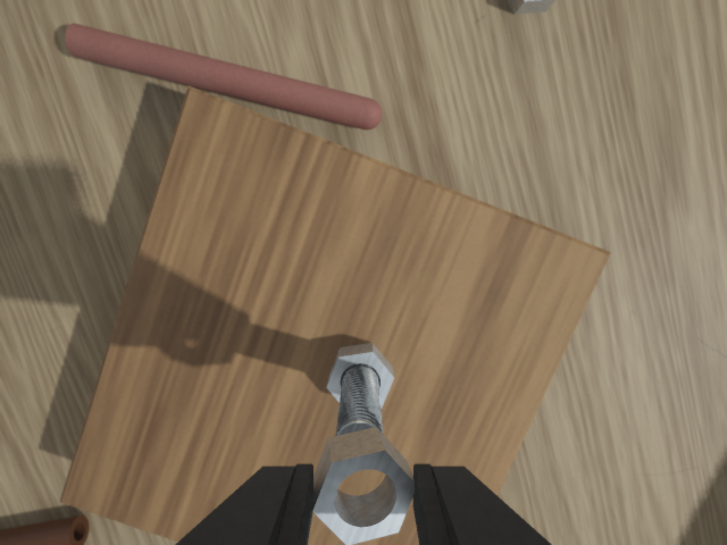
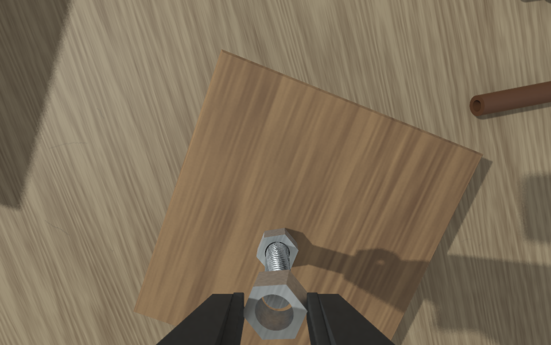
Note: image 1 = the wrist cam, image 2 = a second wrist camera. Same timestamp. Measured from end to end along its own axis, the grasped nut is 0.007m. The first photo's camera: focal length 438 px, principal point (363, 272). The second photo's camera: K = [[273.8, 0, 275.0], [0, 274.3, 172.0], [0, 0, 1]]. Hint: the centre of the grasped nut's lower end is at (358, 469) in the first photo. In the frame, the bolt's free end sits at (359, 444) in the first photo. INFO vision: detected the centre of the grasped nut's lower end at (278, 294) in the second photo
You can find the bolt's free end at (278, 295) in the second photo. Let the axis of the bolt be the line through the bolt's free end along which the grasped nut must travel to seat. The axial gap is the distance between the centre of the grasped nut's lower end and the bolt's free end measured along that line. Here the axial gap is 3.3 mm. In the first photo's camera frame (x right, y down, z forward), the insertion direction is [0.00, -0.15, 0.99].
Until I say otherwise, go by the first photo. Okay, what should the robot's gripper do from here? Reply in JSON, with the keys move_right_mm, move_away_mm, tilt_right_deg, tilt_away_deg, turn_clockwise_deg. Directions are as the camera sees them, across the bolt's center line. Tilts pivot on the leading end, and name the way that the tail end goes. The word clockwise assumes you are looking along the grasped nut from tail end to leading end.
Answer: {"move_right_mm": 0.0, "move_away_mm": -2.3, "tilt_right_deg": -9, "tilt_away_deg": 0, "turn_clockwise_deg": 0}
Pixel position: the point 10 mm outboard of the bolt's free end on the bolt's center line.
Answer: (358, 482)
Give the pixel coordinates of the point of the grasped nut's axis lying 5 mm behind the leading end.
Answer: (363, 490)
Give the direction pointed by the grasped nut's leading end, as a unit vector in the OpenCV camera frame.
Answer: [-0.15, -0.14, 0.98]
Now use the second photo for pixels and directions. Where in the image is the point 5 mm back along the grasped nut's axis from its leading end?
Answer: (275, 307)
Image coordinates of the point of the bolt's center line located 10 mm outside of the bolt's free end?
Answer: (278, 322)
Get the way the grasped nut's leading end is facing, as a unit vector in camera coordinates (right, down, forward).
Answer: [0.15, -0.14, 0.98]
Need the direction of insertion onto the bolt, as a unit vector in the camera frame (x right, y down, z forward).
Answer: [0.00, -0.15, 0.99]
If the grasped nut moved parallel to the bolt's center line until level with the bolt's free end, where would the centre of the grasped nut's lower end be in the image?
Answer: (278, 287)
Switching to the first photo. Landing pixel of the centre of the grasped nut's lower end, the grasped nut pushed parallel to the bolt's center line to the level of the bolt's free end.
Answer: (359, 457)
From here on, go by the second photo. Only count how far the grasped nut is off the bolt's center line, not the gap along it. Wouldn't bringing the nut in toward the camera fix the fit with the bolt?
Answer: No
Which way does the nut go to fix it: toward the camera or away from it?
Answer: Away from the camera, 2.3 mm.
